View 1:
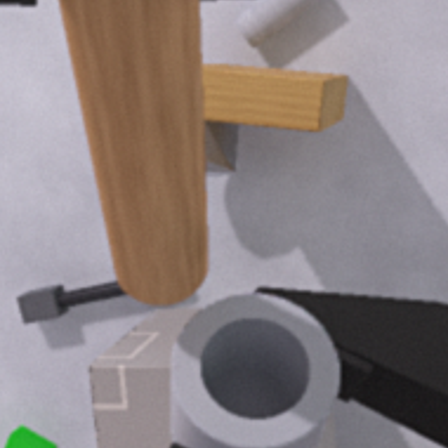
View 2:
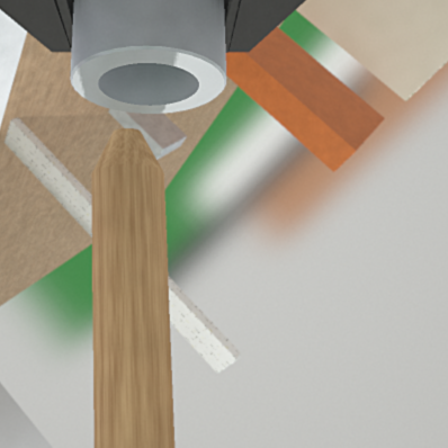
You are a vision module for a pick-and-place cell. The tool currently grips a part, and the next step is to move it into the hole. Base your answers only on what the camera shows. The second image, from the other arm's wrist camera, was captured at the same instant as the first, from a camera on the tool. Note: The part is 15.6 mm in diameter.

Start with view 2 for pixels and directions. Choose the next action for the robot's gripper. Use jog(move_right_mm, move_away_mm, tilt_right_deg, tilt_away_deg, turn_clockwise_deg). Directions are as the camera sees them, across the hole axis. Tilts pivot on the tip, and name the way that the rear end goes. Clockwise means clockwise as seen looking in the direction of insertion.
jog(4.2, -19.9, -2, -2, 0)
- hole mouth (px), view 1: (255, 367)
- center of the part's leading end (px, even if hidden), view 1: (164, 288)
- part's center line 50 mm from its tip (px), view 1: (143, 113)
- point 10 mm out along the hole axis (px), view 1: (259, 341)
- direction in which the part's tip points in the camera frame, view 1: [0.07, 0.50, 0.87]
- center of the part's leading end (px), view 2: (126, 132)
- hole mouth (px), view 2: (148, 86)
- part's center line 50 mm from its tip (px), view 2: (132, 372)
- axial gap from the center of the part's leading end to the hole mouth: 2 mm
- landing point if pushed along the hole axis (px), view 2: (127, 123)
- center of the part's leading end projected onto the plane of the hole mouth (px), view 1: (164, 294)
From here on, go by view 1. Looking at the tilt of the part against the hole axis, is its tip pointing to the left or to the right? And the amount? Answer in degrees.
right, 3°
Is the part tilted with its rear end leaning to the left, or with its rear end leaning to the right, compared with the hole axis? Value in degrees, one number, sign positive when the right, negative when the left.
-3
